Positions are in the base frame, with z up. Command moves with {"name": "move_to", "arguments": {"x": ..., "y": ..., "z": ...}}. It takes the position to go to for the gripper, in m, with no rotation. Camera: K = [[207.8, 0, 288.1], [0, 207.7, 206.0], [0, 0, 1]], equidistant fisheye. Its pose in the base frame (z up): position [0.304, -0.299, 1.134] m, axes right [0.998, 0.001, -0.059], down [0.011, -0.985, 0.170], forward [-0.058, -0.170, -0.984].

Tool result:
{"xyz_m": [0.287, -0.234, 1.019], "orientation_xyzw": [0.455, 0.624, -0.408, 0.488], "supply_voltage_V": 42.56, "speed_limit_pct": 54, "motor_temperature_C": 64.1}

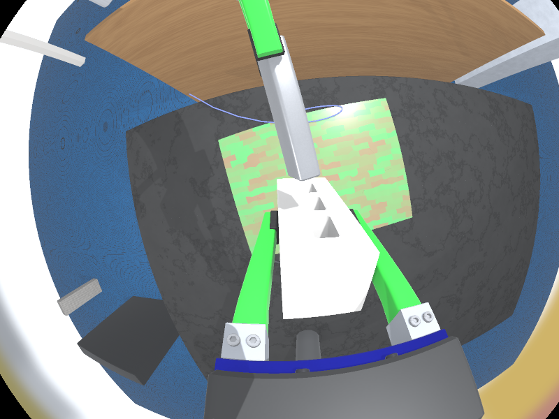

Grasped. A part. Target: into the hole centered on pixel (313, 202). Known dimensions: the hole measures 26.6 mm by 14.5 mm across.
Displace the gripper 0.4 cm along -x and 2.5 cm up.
{"name": "move_to", "arguments": {"x": 0.283, "y": -0.234, "z": 1.044}}
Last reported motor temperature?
64.1 C
